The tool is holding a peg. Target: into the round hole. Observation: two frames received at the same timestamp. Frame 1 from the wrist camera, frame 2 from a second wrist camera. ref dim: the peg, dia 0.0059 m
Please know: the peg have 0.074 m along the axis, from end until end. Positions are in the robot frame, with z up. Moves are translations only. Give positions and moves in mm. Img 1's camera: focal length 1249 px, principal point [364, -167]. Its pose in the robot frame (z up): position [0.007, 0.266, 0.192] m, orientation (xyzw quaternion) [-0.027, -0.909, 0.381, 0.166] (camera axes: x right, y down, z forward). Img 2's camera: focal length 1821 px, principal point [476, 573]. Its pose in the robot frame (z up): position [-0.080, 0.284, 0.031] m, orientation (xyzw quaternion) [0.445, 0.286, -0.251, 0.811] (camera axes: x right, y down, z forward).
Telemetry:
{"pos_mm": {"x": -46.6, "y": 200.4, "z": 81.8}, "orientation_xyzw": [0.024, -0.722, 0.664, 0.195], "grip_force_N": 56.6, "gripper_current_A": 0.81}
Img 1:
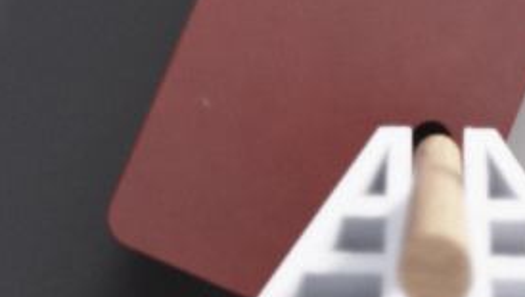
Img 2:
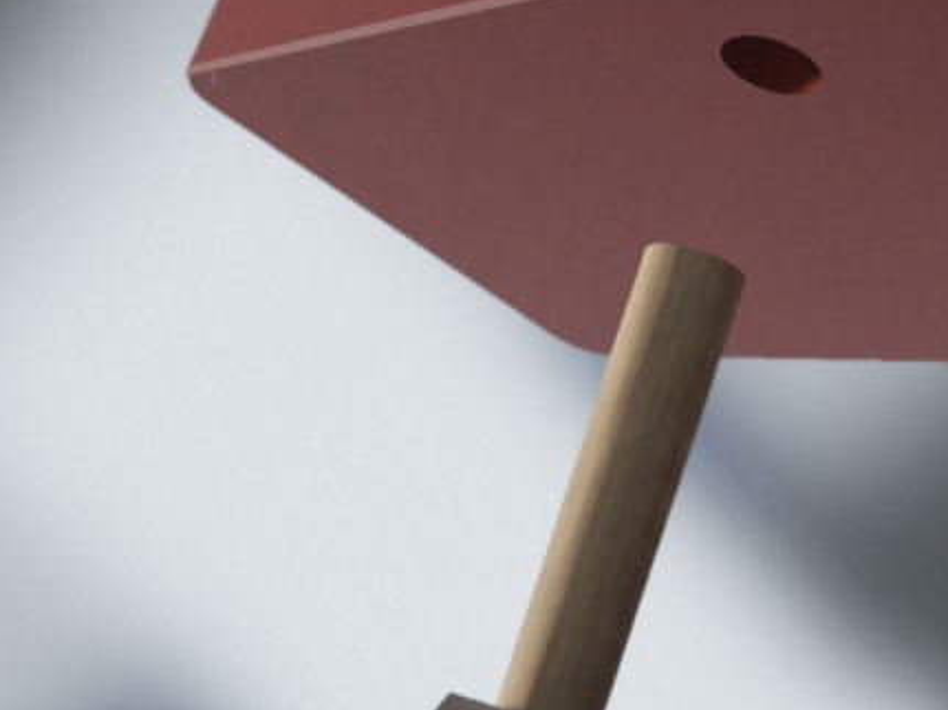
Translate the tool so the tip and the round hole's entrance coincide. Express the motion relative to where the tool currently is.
{"x": -4.0, "y": -8.0, "z": -9.0}
